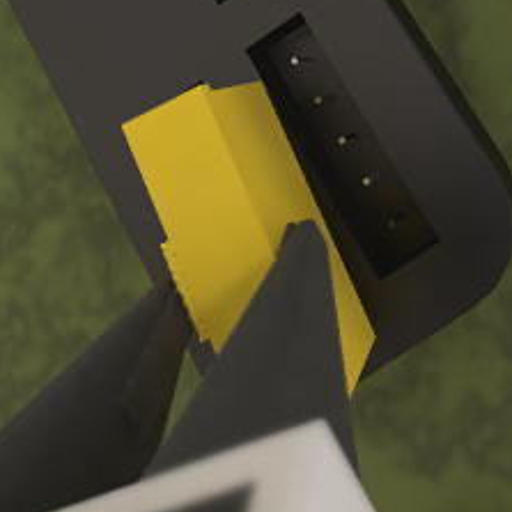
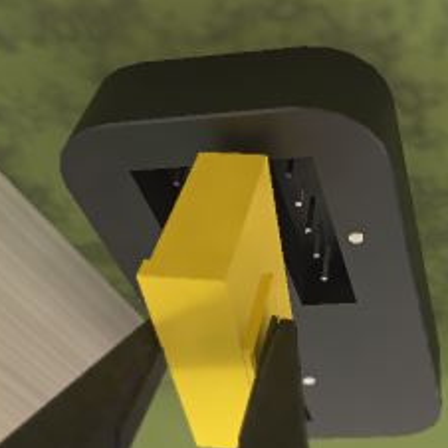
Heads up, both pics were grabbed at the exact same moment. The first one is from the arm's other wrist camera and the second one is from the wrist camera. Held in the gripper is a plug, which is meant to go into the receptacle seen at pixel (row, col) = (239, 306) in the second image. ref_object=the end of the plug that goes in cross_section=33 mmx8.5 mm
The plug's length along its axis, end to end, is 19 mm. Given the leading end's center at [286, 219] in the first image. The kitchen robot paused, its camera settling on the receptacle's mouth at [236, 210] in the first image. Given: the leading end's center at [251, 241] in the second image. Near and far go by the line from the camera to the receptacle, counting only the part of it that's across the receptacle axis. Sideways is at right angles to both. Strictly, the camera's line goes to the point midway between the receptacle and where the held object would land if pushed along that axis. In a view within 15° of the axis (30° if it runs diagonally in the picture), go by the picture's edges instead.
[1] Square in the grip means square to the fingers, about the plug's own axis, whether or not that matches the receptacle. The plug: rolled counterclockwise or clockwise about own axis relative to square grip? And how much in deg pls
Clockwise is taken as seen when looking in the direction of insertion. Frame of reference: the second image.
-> 5° counterclockwise

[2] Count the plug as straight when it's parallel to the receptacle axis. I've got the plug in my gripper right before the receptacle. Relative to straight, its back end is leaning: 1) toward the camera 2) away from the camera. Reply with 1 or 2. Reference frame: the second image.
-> 1

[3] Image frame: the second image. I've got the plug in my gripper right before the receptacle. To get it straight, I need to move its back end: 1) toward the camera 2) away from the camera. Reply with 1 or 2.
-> 2

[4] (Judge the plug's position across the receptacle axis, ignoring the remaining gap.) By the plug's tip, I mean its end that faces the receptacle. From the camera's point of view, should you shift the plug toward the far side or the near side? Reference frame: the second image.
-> The far side

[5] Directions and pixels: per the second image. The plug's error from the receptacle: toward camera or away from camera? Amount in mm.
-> Toward camera, 2 mm.

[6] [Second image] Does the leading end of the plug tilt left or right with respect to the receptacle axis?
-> Right

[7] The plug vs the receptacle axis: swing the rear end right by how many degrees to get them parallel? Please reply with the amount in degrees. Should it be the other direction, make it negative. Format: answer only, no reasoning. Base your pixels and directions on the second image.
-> +3

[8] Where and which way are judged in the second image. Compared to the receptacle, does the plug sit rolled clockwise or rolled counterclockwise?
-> Clockwise

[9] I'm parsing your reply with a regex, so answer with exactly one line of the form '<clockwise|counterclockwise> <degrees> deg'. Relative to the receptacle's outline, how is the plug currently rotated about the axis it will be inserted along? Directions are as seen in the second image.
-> clockwise 7 deg

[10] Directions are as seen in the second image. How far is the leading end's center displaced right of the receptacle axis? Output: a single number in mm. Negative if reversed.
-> -8
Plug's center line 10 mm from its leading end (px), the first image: [260, 242]
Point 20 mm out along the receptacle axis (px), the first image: [154, 250]
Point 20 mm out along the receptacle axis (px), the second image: [285, 378]
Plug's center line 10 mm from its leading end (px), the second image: [231, 304]
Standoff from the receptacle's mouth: 3 mm
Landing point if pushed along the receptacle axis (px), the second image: [255, 222]
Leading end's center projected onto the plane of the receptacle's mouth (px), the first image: [295, 214]

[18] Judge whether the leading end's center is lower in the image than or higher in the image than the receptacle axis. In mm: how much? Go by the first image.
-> 4 mm lower

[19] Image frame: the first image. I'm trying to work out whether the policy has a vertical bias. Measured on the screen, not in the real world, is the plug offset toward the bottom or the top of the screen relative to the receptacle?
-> Bottom
